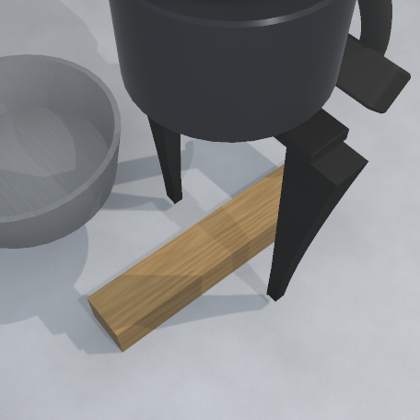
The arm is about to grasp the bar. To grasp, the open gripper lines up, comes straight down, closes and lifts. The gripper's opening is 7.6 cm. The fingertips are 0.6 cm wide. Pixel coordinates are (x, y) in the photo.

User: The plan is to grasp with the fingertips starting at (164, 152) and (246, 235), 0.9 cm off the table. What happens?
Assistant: A finger hits the bar on the way in.
